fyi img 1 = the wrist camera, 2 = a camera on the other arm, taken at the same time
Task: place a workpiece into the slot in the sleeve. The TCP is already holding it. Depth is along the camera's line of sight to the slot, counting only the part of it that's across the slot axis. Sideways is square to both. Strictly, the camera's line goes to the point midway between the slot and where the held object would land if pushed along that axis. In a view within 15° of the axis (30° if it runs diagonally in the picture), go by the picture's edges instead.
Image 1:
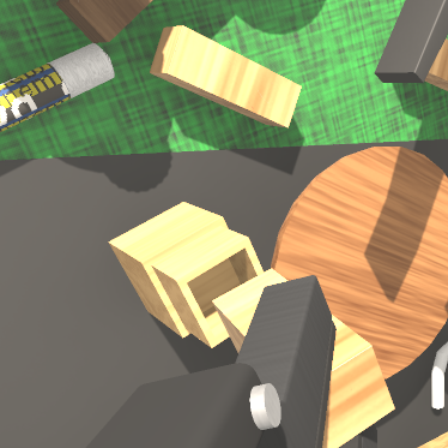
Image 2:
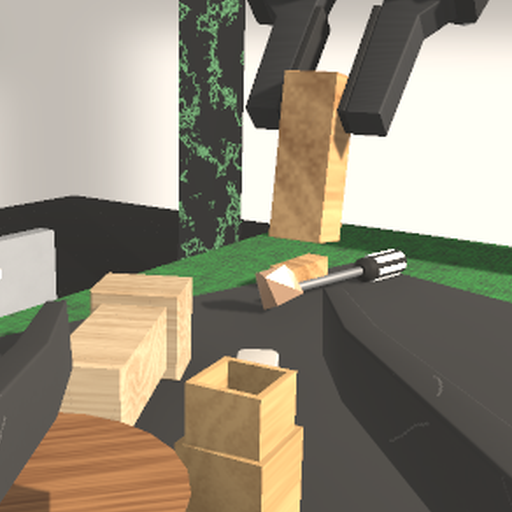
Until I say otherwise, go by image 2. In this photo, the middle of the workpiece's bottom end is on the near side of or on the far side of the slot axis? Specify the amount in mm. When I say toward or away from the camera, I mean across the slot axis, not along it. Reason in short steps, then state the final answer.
Image 2: tip at (304, 238), slot at (242, 376)
Image 1: tip at (254, 311), slot at (230, 292)
Let g be the gap along the axis, d the offset away from image 2's camera, and s the offset to the right in image 2
s ≈ 16.1 mm
In image 2 it looks 37.6 mm out along the axis: 0.93 g + 0.38 d - 0.01 s = 37.6
In image 1 it looks 0.8 mm across the axis (down is positive): 0.99 d - 0.1 s = 0.8
Solving: g = 39.6 mm, d = 2.4 mm
=> Far side, 2.4 mm
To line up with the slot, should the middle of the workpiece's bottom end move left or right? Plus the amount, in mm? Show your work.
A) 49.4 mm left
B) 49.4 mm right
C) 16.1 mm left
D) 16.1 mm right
Tip at (304, 238), slot at (242, 376)
Gap along the axis ≈ 39.9 mm
Pushed straight in, it lands at (298, 375)
Its miss has a component of 56.7 px right
Scale that way ≈ 3.53 px/mm
Offset = 56.7 / 3.53 = 16.1 mm
=> C
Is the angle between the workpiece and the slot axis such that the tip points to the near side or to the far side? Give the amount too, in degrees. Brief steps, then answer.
If it were straight, the workpiece would be seen about 78° from end-on
It's seen about 85° from end-on
Its back end leans 85 - 78 = 7° to the far side, so its tip points to the near side
=> Near side, 7°
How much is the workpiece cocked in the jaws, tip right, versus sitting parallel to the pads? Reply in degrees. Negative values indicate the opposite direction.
0
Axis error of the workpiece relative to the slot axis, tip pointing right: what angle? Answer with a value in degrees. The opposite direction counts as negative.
-4
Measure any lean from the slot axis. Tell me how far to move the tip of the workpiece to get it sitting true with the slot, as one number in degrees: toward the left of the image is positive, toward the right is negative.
-4°
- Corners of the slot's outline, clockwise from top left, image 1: (186, 282), (245, 247), (269, 302), (215, 337)
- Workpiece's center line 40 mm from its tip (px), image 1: (338, 391)
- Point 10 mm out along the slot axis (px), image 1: (246, 302)
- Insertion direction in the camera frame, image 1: [-0.64, -0.24, 0.73]
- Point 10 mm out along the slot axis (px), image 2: (242, 343)
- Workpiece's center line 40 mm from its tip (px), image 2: (319, 89)
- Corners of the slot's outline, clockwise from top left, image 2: (195, 381), (228, 359), (286, 372), (257, 395)
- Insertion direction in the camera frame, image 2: [-0.02, 0.97, 0.24]
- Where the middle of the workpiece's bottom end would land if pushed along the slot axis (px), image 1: (182, 269)
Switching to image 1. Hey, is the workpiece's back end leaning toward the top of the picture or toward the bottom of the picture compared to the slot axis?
Down
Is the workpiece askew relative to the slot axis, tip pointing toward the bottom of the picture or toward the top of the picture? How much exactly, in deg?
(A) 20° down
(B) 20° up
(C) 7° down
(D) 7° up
D
